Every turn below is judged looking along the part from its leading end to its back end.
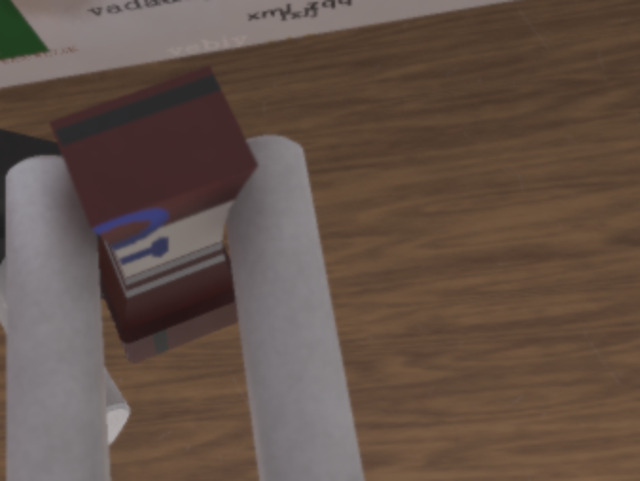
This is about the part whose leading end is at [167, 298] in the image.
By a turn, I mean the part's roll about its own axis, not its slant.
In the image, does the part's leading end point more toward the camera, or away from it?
Away

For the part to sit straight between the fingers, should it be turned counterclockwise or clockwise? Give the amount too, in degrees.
Counterclockwise, 17 degrees

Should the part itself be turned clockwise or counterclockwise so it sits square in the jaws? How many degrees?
Counterclockwise, 17 degrees
